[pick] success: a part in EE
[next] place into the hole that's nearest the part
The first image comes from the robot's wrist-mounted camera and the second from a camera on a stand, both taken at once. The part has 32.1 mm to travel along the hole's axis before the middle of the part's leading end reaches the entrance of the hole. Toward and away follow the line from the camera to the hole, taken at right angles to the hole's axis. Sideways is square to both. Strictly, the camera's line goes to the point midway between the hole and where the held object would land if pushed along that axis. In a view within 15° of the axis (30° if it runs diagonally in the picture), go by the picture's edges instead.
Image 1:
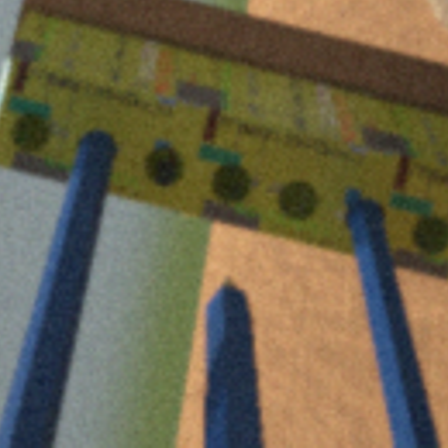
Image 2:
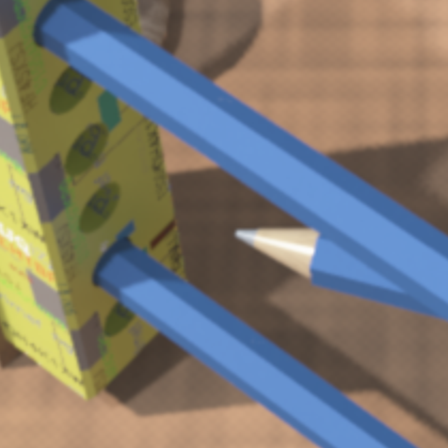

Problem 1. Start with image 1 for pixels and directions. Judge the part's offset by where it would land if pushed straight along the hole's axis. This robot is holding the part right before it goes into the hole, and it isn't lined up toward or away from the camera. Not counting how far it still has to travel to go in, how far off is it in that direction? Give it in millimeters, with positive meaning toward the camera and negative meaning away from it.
+2.7 mm
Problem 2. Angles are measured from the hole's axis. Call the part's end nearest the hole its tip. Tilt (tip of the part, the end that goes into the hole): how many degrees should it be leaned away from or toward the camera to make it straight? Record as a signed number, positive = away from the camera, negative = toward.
-19°
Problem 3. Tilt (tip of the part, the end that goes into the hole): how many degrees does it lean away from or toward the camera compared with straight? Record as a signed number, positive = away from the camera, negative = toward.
19°
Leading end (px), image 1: (227, 278)
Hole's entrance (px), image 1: (231, 183)
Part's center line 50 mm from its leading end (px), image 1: (233, 427)
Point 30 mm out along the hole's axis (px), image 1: (231, 282)
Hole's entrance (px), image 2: (86, 149)
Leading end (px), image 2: (237, 233)
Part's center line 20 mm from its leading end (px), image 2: (351, 262)
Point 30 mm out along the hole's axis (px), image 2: (218, 241)
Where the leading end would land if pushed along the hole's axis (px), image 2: (95, 135)
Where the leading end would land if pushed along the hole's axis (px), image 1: (228, 173)
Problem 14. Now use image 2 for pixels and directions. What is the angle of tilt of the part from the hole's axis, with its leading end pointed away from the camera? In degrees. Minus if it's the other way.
-4
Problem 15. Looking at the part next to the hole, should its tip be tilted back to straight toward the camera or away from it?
Its tip should be tilted back away from the camera.
